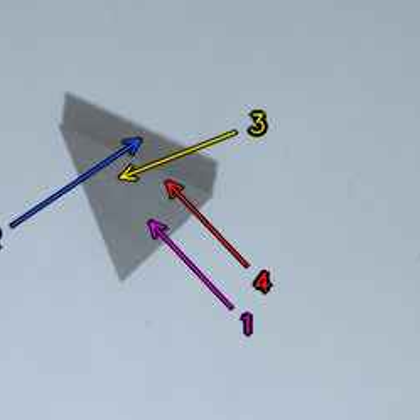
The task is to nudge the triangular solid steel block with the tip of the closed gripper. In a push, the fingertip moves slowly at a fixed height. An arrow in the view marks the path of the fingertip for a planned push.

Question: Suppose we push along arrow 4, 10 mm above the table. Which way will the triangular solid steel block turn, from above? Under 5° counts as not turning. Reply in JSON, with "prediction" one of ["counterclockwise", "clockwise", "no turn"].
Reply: {"prediction": "counterclockwise"}
